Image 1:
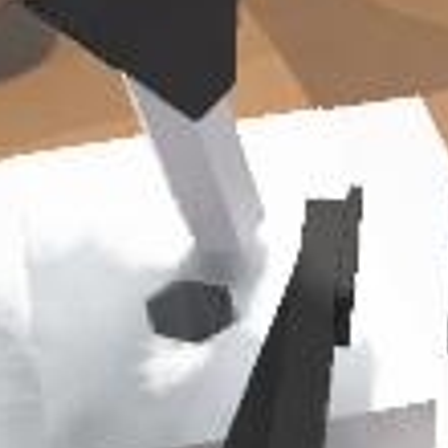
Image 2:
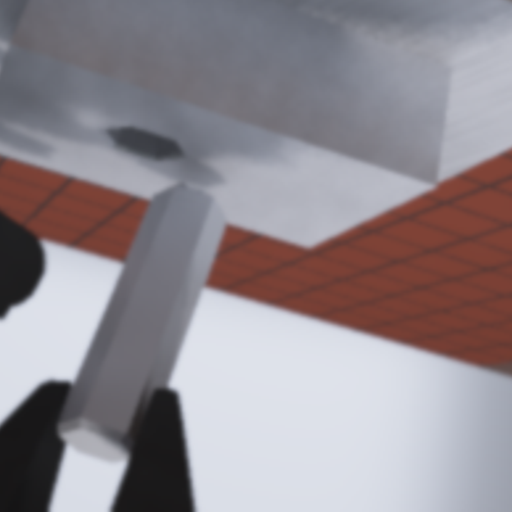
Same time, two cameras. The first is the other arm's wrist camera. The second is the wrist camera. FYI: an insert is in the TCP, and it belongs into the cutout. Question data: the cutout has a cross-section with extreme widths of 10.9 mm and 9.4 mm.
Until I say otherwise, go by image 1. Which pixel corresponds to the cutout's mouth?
(192, 308)
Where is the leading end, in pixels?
(225, 223)
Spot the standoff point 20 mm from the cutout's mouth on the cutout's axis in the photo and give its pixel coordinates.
(178, 173)
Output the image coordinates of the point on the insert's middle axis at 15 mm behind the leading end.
(194, 141)
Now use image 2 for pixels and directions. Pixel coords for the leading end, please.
(192, 202)
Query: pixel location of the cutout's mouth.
(143, 144)
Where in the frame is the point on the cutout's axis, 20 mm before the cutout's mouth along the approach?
(91, 308)
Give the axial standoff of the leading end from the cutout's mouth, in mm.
3.5 mm
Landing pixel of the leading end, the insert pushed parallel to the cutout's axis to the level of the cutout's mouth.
(199, 176)
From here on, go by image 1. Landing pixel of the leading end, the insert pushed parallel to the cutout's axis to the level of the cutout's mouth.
(227, 245)
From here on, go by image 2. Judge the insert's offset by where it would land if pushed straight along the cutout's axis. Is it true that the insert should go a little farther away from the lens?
No
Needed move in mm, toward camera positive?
7.6 mm
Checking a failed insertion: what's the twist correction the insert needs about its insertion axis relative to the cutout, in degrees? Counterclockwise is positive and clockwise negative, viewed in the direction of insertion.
-12.3°
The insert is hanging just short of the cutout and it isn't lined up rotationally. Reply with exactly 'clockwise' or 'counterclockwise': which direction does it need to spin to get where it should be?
clockwise
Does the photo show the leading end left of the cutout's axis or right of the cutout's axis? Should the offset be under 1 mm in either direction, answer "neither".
Right
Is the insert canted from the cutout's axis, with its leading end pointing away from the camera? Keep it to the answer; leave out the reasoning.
Yes
